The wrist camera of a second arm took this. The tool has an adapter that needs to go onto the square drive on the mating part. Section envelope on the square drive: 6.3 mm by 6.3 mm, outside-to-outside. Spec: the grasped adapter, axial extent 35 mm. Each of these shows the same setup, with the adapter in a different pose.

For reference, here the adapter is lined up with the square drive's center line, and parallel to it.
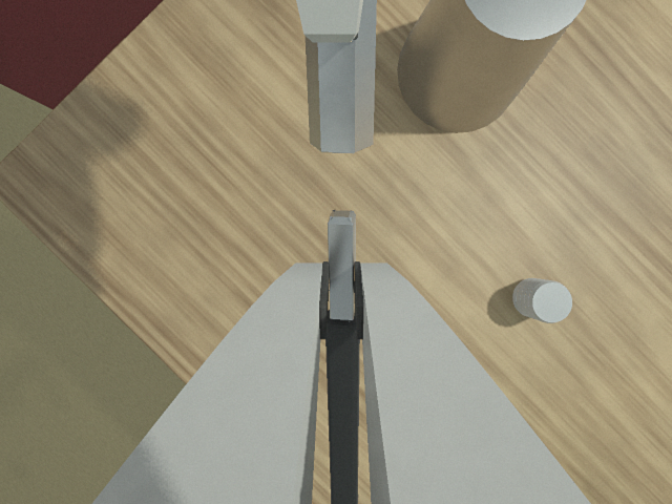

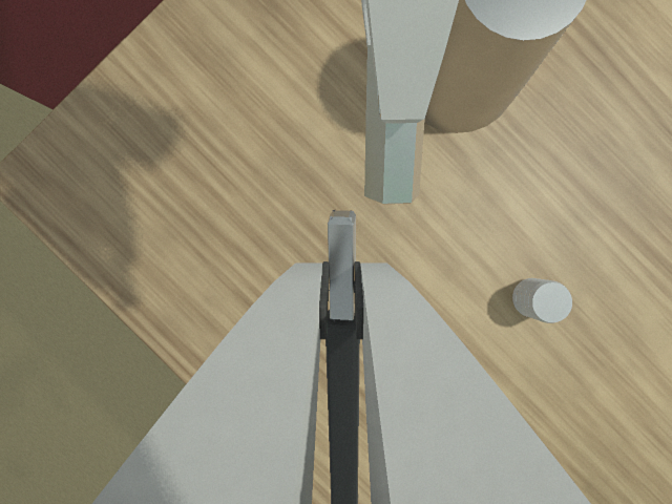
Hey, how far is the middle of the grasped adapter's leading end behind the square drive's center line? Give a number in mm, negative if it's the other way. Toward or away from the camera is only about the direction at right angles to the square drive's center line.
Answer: 9
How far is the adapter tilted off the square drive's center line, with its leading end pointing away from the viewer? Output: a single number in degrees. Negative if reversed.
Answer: -5
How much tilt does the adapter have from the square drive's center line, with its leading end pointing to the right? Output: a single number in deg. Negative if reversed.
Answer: 0
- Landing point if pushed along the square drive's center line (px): (391, 199)
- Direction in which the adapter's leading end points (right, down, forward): [0.00, 0.91, 0.41]

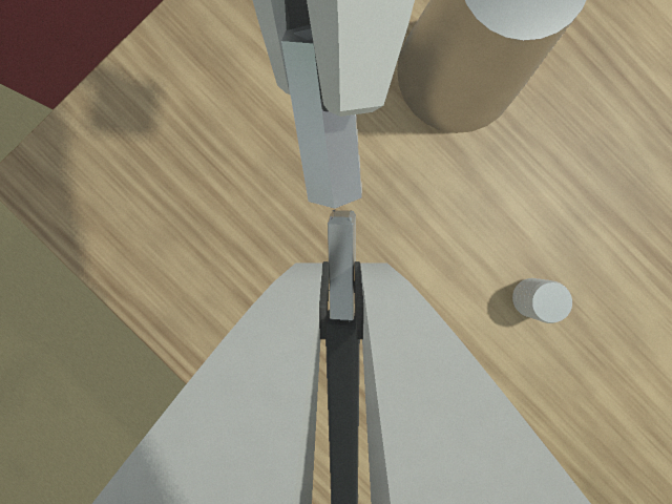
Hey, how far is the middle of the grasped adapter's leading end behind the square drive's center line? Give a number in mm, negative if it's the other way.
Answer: 0
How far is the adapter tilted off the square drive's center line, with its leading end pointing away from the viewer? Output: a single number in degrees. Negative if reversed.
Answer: 10
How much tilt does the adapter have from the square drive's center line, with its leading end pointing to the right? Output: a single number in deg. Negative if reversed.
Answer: 5
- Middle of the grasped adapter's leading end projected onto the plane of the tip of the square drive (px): (335, 213)
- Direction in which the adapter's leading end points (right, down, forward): [0.10, 0.77, 0.63]

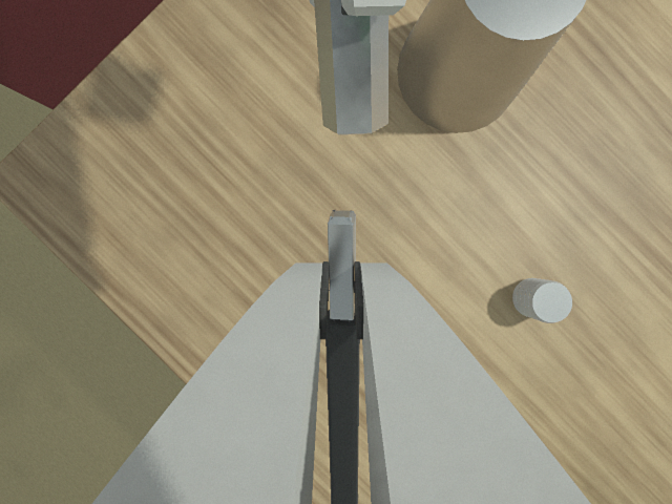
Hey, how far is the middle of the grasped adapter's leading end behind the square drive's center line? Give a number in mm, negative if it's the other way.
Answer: 0
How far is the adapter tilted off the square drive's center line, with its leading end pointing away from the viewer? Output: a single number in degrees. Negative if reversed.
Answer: 3
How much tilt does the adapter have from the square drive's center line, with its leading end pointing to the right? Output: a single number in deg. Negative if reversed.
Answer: 2
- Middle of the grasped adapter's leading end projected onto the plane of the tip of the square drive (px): (355, 214)
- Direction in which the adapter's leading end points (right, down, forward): [0.05, 0.85, 0.53]

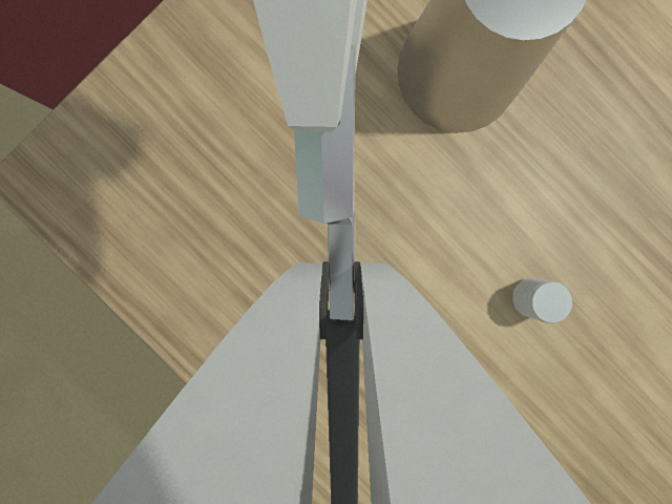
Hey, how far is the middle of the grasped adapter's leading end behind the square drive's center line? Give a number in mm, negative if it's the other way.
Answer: -2
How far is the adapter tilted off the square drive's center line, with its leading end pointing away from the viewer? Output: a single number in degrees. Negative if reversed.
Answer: 0
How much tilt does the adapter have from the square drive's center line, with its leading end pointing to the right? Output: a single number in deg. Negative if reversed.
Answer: 0
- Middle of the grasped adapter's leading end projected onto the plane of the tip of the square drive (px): (327, 217)
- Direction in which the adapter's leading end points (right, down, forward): [0.01, 0.87, 0.49]

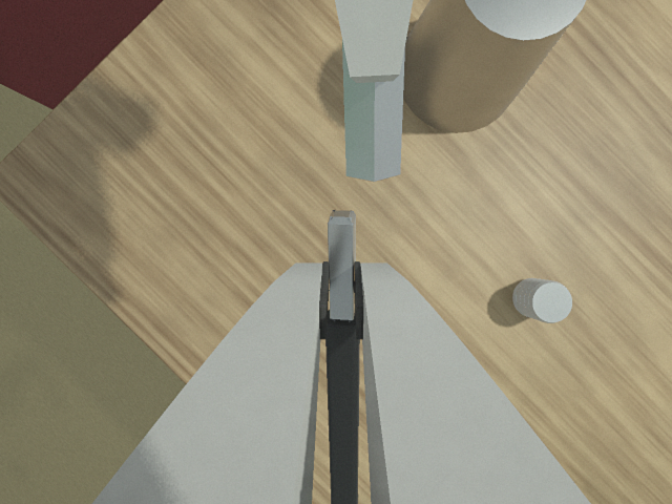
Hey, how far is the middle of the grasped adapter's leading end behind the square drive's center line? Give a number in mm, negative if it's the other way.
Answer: 3
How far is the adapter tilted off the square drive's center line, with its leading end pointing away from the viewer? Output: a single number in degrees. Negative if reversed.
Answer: 3
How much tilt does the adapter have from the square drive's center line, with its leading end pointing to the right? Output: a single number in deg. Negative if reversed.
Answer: 1
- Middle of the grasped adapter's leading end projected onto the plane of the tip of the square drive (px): (371, 209)
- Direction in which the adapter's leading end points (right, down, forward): [0.03, 0.85, 0.53]

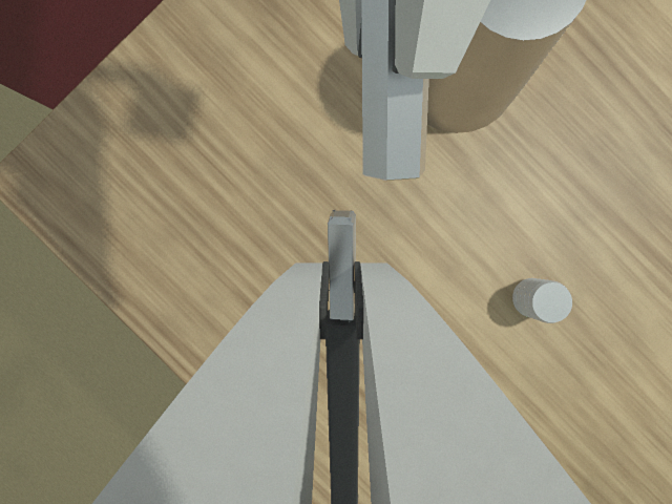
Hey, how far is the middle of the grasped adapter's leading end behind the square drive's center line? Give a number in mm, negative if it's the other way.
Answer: -3
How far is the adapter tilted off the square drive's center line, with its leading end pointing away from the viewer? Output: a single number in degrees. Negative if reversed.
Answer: -7
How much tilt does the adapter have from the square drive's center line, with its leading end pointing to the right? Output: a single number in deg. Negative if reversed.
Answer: 1
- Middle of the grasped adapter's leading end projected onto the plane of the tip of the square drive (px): (392, 220)
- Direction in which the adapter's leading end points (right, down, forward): [0.03, 0.93, 0.38]

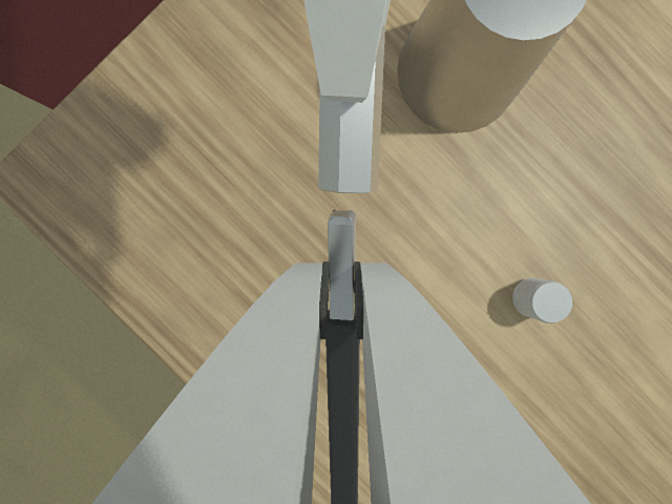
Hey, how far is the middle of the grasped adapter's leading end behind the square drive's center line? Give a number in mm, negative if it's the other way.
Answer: 0
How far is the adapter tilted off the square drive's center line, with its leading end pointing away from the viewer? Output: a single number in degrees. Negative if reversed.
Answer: -15
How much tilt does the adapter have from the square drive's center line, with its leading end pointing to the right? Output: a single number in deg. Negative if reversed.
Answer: -2
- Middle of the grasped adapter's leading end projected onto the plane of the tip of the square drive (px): (348, 213)
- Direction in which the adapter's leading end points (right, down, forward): [-0.03, 0.97, 0.25]
